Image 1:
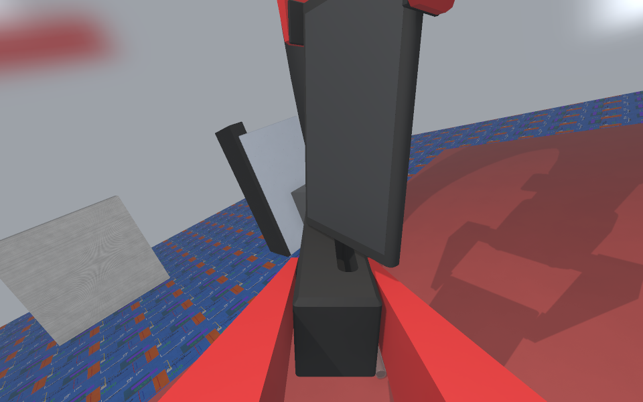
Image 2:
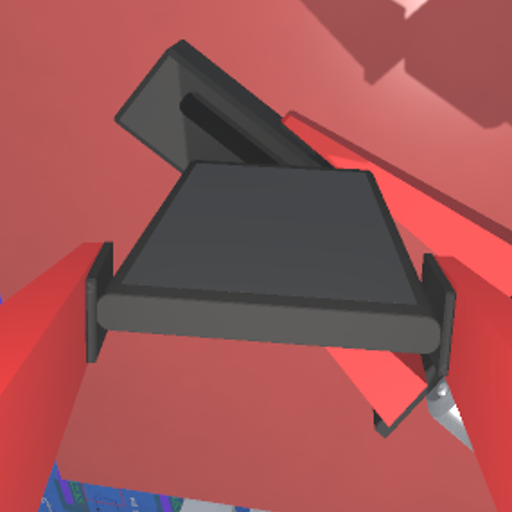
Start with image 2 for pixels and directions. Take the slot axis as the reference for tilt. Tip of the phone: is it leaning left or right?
Right.

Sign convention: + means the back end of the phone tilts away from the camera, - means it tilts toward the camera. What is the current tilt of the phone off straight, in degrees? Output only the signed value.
-2

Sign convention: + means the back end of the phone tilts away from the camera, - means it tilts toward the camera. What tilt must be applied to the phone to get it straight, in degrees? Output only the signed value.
+2

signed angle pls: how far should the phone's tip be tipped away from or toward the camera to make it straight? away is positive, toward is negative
-2°

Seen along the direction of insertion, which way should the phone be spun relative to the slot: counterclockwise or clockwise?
It should be spun clockwise.

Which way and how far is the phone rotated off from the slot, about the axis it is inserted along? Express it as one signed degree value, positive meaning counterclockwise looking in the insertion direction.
+36°

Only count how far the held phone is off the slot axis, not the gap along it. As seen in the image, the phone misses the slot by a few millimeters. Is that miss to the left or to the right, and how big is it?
To the right, 8.0 mm

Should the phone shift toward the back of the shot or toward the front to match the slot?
Toward the front

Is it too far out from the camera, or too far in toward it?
Too far out from the camera, 6.0 mm.

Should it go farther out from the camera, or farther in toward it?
Farther in toward the camera, 6.0 mm.
